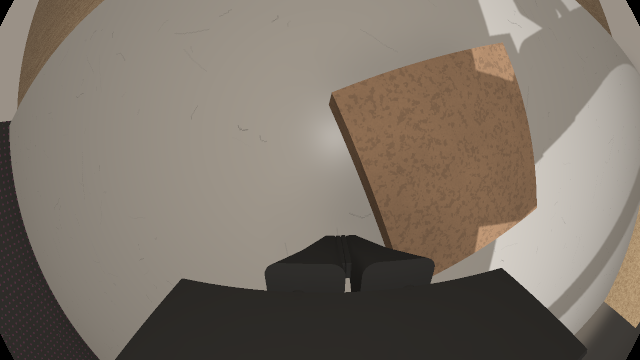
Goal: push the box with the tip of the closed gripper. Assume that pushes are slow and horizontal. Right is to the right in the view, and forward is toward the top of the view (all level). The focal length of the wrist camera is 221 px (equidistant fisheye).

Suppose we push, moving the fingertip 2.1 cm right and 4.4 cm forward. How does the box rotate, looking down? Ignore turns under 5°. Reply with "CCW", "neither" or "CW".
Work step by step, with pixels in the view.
The push goes from (340, 241) to (384, 159).
In the view, it goes mostly up.
The center of mass is at (451, 157). Projected to the push's height, it's at (447, 156).
The push's line passes left of the center of mass.
Pushing up, left of the center of mass, turns it clockwise.
Answer: CW
